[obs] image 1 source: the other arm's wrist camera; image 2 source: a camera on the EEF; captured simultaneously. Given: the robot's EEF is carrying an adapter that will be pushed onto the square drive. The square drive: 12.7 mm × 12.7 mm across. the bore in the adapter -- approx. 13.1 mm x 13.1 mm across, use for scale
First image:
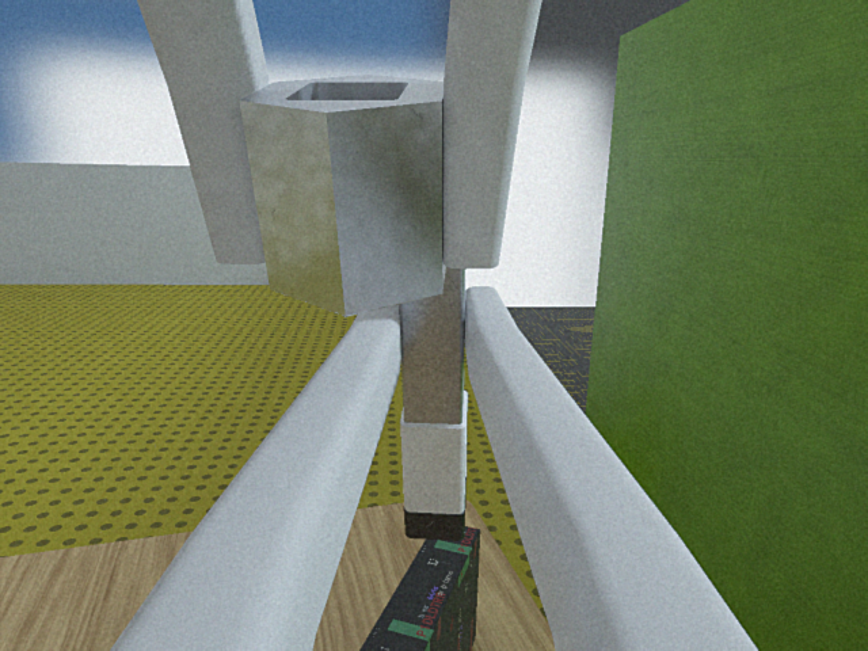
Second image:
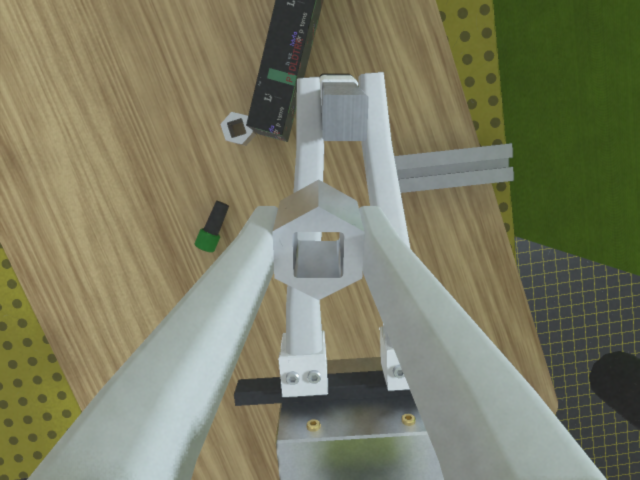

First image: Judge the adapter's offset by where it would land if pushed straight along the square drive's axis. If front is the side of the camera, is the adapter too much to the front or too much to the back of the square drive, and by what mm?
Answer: Too much to the front, 29.5 mm.
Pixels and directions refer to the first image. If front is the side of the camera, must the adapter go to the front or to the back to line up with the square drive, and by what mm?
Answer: To the back, 29.5 mm.
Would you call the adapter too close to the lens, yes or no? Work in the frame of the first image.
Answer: Yes
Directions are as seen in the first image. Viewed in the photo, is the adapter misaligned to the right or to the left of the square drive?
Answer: Left
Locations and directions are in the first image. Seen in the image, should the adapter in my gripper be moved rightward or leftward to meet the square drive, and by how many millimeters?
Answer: Rightward, 11.4 mm
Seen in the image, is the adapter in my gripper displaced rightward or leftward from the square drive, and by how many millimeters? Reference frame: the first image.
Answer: Leftward, 11.4 mm
